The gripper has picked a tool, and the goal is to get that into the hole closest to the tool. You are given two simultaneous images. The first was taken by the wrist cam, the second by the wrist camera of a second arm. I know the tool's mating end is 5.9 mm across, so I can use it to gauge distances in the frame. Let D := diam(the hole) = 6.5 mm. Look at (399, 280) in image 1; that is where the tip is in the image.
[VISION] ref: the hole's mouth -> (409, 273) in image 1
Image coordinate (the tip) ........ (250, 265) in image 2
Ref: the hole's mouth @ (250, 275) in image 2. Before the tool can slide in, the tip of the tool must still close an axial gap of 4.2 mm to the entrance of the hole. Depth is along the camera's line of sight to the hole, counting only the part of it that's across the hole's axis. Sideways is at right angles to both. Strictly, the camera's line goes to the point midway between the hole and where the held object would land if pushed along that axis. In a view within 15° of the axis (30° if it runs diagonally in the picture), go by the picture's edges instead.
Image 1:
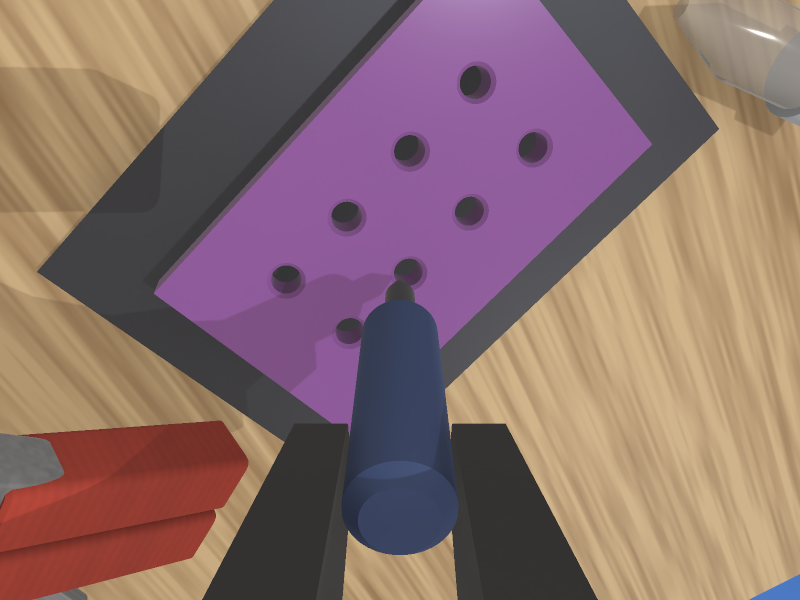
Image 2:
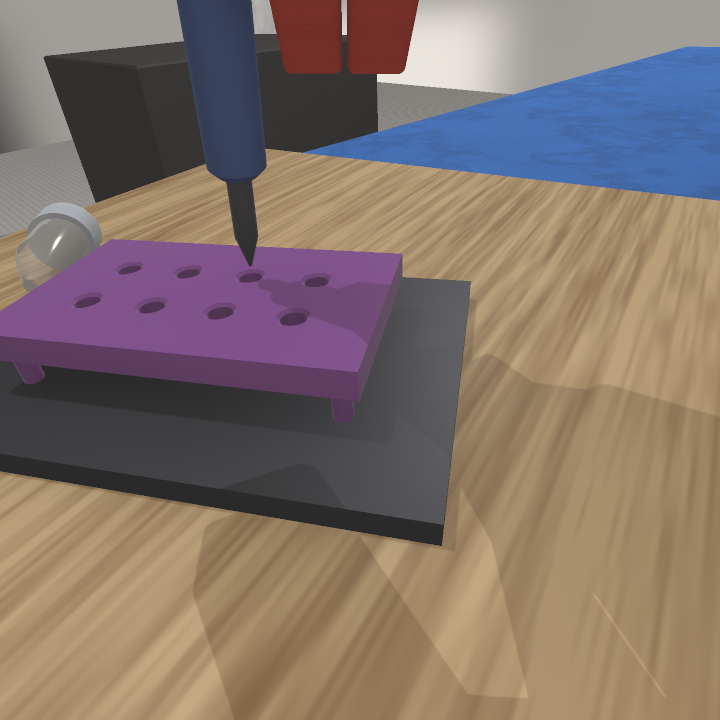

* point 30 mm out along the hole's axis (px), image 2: (228, 161)
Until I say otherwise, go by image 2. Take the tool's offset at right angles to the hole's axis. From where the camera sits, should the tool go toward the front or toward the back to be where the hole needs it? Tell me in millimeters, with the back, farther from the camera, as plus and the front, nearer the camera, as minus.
+2.7 mm
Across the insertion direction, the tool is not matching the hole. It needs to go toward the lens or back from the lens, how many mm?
Back from the lens, 2.7 mm.
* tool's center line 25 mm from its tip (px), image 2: (238, 173)
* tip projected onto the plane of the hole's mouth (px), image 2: (253, 279)
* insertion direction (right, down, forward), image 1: [-0.18, -0.39, 0.91]
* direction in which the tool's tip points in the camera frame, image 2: [-0.04, 0.71, 0.70]
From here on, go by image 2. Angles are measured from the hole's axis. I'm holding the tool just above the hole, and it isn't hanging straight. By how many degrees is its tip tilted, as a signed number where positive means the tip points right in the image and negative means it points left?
-3°
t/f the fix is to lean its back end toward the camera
false
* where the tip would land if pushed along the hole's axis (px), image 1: (396, 273)
